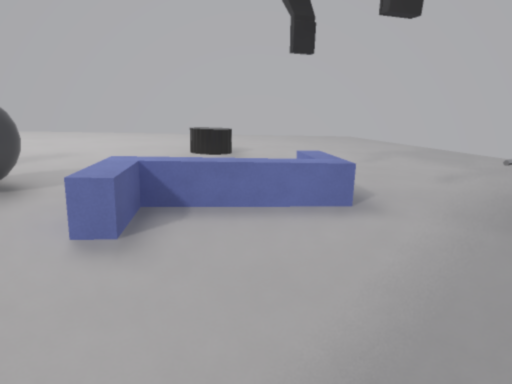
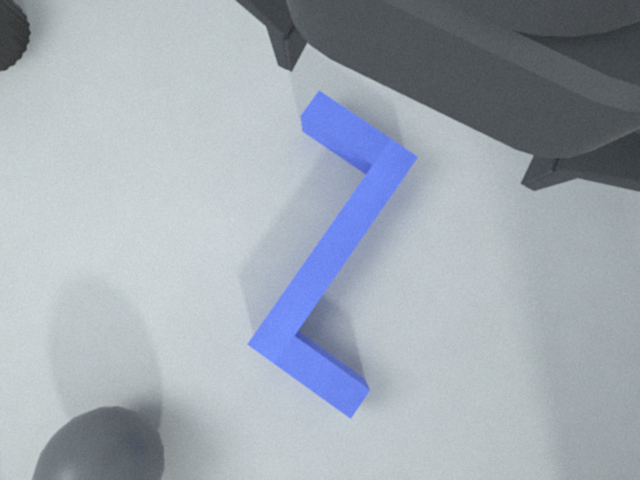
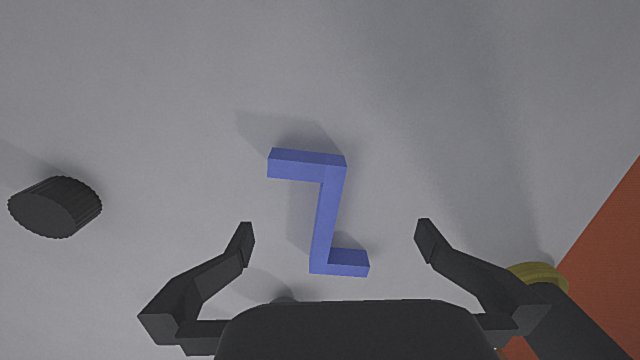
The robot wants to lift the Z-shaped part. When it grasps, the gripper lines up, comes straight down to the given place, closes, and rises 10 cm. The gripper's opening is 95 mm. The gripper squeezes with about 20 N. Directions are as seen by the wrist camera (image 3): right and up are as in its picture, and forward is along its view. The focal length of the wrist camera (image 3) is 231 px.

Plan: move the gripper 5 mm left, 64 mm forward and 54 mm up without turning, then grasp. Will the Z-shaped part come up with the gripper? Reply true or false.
false

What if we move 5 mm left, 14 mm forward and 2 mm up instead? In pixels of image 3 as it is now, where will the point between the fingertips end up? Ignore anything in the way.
(325, 221)

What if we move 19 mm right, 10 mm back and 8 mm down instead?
(370, 249)

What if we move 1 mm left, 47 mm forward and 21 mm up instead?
(329, 191)

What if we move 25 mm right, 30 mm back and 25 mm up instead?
(394, 190)
